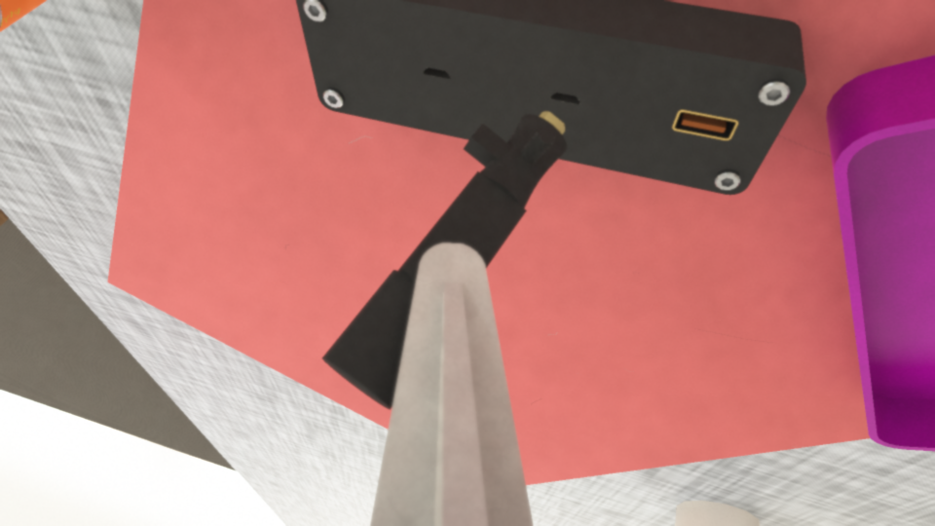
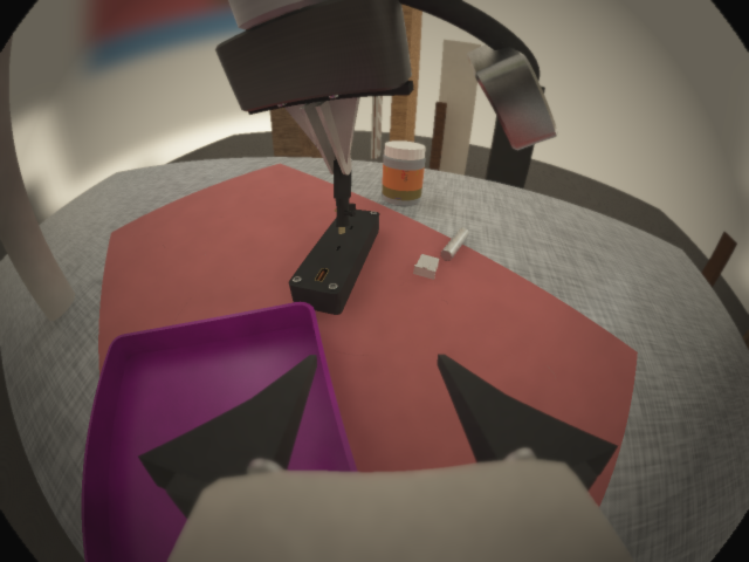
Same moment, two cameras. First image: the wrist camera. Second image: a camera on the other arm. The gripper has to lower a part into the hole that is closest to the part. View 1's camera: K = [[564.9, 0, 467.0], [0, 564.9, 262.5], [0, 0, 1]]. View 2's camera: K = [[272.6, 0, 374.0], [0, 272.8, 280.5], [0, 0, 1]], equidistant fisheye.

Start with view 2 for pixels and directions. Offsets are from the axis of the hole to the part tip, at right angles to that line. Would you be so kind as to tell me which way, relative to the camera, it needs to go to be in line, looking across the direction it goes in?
Away from the camera

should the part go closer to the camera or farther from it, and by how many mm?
farther from the camera, 1.2 mm

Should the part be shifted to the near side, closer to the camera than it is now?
No

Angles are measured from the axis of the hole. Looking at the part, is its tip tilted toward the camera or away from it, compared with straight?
toward

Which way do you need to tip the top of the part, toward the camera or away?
toward

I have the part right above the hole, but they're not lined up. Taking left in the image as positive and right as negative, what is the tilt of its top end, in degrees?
-2°

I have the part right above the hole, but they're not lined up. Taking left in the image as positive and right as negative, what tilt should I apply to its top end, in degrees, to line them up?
2°

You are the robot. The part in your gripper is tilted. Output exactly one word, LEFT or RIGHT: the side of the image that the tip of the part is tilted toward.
LEFT

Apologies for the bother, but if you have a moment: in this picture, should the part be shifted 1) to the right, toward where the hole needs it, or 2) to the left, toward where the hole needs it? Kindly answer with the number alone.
2

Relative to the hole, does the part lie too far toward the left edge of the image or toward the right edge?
It lies too far toward the right edge.

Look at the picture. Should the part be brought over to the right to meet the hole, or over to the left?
left
